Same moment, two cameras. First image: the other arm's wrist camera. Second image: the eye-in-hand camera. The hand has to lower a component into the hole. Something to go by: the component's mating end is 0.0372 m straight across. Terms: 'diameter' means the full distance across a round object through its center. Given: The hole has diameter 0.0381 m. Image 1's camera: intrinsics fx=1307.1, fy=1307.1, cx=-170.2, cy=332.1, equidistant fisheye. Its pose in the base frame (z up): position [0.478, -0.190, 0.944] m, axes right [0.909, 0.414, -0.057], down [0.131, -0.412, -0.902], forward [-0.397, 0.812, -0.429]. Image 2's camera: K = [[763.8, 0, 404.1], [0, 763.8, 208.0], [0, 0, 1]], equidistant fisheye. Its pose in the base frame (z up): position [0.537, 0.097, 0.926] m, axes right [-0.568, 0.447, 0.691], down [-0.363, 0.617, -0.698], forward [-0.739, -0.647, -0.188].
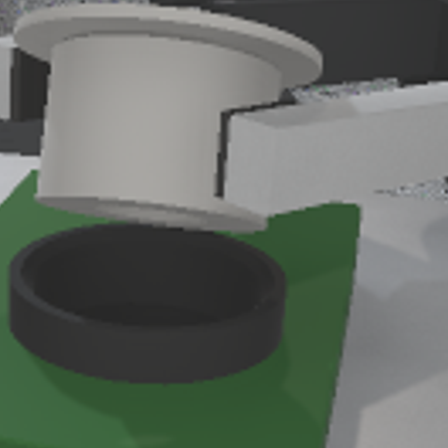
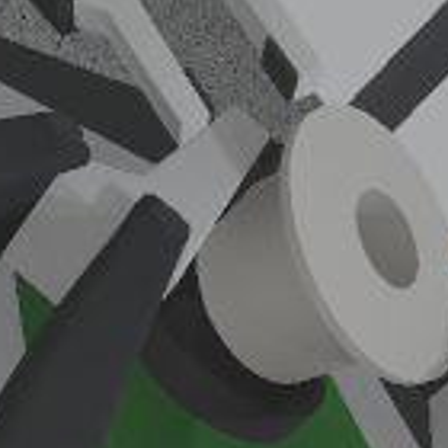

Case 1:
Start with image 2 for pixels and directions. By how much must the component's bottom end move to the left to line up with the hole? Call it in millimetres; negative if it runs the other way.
-0.1
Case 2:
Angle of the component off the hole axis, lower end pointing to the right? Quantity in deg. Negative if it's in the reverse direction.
-18
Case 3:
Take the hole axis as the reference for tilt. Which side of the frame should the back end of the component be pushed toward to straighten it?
Left
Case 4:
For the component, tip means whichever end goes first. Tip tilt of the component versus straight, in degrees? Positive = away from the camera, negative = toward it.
+19°
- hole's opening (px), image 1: (147, 272)
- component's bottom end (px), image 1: (150, 214)
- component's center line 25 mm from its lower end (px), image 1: (167, 61)
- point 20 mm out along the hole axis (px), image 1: (152, 154)
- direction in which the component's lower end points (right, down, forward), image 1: [-0.13, 0.99, 0.03]
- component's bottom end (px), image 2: (270, 287)
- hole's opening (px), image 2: (237, 322)
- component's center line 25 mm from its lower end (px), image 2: (376, 243)
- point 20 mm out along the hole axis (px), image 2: (305, 251)
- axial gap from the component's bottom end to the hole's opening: 10.0 mm
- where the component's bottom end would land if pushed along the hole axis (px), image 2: (237, 321)
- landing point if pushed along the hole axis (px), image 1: (148, 272)
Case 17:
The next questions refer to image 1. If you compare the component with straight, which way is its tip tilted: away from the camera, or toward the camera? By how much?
Toward the camera, 26 degrees
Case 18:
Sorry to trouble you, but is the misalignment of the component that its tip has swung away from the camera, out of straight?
No
